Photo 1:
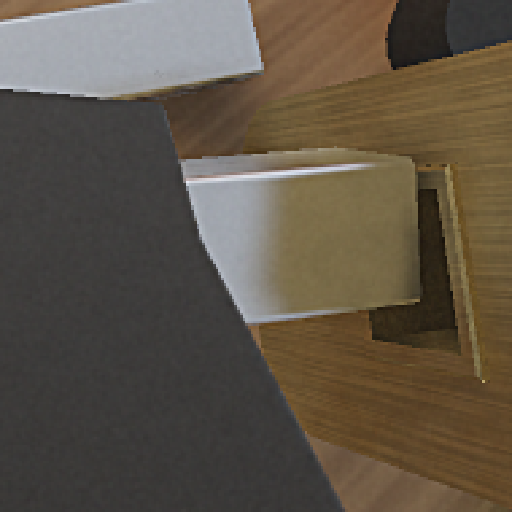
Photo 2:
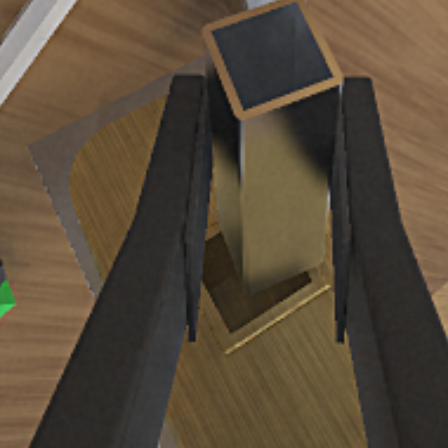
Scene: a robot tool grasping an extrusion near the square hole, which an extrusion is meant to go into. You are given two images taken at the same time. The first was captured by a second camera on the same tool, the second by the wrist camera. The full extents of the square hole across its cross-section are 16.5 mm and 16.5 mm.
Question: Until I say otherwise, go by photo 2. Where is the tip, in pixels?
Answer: (270, 239)
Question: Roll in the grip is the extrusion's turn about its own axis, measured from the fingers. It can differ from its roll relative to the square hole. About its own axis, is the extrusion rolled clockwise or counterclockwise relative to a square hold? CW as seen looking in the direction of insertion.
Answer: Counterclockwise
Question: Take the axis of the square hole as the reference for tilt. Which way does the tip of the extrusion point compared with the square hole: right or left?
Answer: Left
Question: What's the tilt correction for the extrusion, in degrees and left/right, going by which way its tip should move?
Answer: 2° right
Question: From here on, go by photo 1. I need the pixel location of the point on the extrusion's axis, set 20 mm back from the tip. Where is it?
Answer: (211, 238)
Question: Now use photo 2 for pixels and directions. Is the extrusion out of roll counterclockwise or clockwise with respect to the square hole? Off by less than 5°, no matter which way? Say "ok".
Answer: Clockwise
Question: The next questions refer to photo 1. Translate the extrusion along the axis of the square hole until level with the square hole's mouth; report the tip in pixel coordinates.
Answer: (388, 218)
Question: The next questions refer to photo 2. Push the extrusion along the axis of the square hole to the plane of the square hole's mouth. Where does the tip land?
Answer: (270, 244)
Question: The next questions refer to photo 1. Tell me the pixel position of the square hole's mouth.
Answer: (402, 268)
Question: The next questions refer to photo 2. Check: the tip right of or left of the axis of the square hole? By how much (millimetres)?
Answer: Right, 4 mm
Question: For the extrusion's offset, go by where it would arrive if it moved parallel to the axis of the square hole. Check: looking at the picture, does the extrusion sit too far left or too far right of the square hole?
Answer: Too far right
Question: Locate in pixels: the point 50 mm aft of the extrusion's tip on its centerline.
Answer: (271, 102)
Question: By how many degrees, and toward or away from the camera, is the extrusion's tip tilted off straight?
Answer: 4 degrees, away from the camera.
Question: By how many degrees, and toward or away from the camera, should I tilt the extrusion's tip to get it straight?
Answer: 4 degrees, toward the camera.
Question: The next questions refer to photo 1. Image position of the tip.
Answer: (373, 220)
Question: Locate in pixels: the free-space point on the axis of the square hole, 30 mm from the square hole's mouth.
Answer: (142, 299)
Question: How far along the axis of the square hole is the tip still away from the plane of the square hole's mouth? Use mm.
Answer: 2 mm
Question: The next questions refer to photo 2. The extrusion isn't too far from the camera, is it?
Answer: Yes, it is.
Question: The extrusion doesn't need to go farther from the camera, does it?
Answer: No, it doesn't.
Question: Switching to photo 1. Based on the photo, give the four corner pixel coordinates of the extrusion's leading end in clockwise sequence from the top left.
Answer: (329, 146), (414, 157), (422, 304), (335, 276)
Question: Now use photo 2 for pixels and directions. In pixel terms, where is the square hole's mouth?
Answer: (248, 266)
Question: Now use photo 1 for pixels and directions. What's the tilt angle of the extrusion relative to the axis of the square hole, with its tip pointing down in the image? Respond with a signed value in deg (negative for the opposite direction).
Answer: 0
